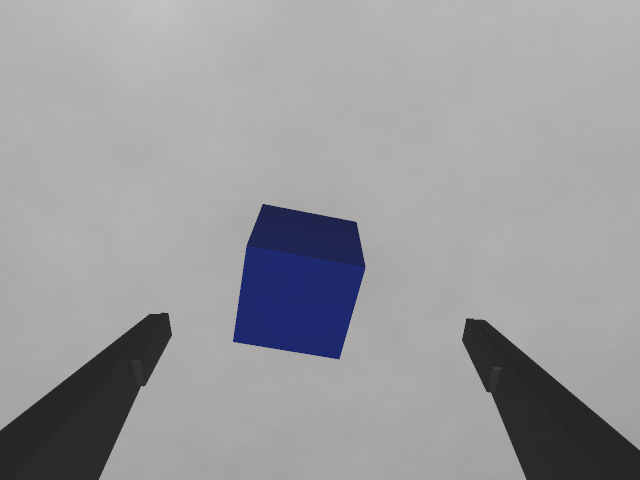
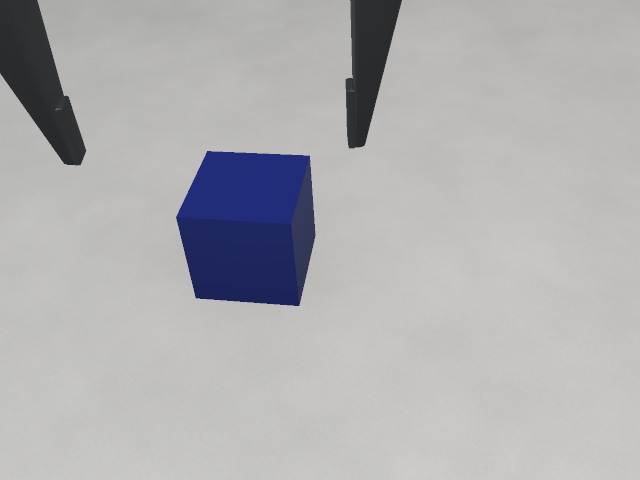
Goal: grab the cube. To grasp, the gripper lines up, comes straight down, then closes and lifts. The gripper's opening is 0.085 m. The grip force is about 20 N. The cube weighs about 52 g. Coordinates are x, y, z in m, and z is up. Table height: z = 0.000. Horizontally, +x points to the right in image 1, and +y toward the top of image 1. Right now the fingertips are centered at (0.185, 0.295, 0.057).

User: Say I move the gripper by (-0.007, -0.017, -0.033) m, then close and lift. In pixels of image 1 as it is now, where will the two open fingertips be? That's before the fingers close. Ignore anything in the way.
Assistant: (187, 308) and (410, 312)

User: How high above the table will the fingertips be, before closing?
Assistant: 0.024 m

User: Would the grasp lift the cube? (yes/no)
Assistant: yes

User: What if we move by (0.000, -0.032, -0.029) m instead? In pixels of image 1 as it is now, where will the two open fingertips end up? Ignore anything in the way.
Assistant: (208, 346) and (428, 350)

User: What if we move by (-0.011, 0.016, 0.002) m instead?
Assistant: (118, 278) and (434, 284)

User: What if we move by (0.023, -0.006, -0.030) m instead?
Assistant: (263, 287) and (497, 291)

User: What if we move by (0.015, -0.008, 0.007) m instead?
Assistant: (220, 362) and (521, 367)

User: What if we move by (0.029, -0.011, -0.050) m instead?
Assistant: (284, 273) and (490, 276)

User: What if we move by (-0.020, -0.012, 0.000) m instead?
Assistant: (111, 356) and (392, 361)
